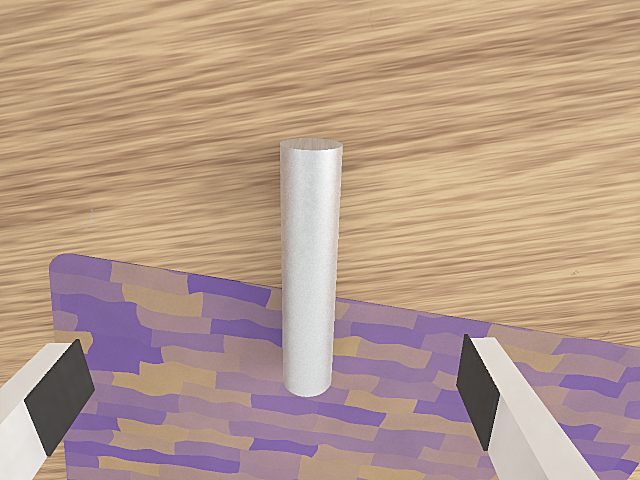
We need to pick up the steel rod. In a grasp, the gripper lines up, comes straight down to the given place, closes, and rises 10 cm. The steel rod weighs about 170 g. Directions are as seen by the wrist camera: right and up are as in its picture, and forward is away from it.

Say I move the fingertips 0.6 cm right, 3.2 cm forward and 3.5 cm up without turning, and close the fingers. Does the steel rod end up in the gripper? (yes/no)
no
